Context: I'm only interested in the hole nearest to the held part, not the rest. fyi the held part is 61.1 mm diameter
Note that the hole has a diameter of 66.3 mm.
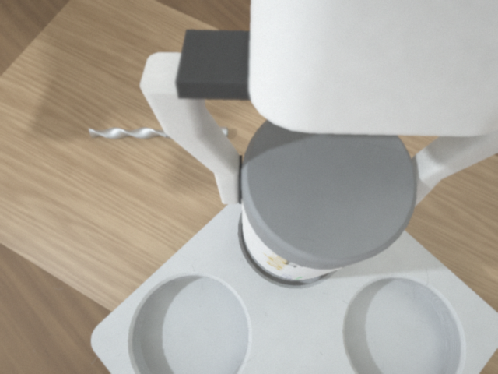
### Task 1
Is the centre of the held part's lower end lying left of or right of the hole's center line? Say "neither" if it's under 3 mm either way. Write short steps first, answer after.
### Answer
Leading end at (293, 228), hole at (294, 230)
Gap along the axis ≈ 7.0 mm
Pushed straight in, it lands at (291, 231)
Its miss has a component of 2.3 px left
Scale that way ≈ 1.6 px/mm
Offset = 2.3 / 1.6 = 1.4 mm
Answer: neither
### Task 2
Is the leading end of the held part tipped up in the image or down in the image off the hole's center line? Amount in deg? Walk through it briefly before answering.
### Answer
Leading end at (293, 228)
50 mm back along its center line: (307, 207)
If it were straight, that would be at (307, 207)
The difference has a component of 0.1 px down in the image
At about 2.07 px/mm, that's 0.1 / 2.07 = 0.0 mm
Its back end leans asin(0.0 / 50) = 0° that way
Answer: 0°
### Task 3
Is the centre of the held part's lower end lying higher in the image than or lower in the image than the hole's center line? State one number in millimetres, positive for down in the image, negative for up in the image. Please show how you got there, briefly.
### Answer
Leading end at (293, 228), hole at (294, 230)
Gap along the axis ≈ 7.0 mm
Pushed straight in, it lands at (291, 231)
Its miss has a component of 0.9 px down in the image
Scale that way ≈ 1.59 px/mm
Offset = 0.9 / 1.59 = 0.6 mm
Answer: 0.6
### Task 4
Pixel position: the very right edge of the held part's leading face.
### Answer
(340, 229)
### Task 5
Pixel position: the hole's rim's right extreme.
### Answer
(346, 230)
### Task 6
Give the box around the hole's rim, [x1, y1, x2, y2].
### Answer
[241, 180, 346, 284]
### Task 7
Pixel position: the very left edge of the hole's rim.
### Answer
(241, 230)
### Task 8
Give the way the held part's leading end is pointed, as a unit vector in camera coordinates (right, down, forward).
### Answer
[-0.01, 0.31, 0.95]
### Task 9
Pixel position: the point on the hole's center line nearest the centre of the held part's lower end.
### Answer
(295, 228)
